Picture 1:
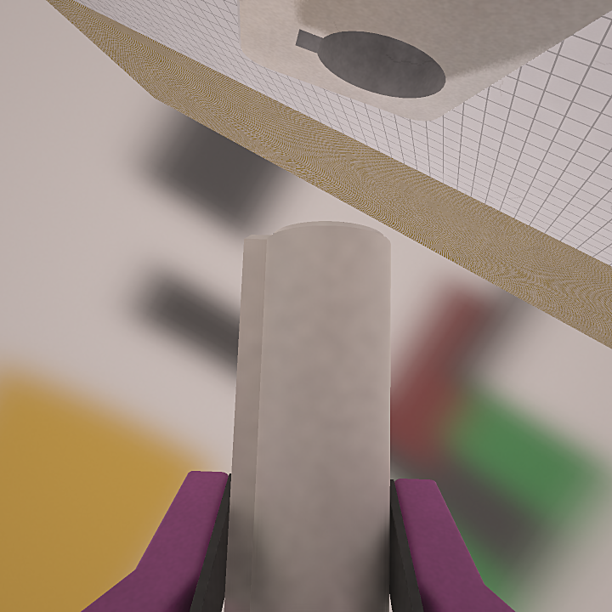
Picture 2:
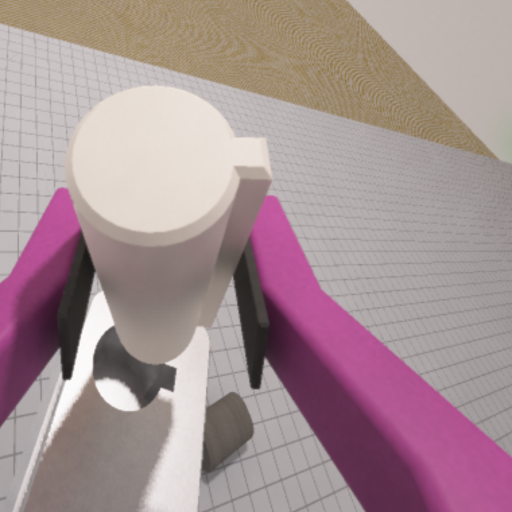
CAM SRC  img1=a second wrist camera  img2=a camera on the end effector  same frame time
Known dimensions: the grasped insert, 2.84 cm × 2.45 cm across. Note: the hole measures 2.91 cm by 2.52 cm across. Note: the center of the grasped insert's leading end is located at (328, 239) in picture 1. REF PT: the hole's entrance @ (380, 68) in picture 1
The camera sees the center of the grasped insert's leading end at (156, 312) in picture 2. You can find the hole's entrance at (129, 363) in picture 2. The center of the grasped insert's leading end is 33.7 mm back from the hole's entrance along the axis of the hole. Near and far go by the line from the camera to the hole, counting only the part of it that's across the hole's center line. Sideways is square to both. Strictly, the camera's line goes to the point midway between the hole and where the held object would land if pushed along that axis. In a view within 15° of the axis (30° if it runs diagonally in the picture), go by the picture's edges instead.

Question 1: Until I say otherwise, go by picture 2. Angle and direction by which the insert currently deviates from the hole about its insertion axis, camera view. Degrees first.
11° counterclockwise
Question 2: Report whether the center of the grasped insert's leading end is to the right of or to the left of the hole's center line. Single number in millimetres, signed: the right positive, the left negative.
0.2
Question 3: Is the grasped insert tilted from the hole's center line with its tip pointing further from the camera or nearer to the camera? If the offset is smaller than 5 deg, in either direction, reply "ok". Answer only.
further
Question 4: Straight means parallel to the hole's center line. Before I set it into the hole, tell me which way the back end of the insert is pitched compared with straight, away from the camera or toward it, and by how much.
Toward the camera by 20°
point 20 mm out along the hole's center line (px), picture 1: (349, 172)
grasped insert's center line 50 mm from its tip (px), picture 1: (321, 505)
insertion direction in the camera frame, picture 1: [0.28, -0.95, -0.11]
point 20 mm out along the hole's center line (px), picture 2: (144, 334)
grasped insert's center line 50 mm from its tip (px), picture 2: (155, 255)
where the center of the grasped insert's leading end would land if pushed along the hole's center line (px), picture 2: (129, 363)
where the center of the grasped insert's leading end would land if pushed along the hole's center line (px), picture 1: (379, 68)
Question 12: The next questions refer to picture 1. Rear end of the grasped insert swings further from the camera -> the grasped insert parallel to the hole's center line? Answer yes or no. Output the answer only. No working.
yes
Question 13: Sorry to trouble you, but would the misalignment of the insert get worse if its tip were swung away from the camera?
Yes
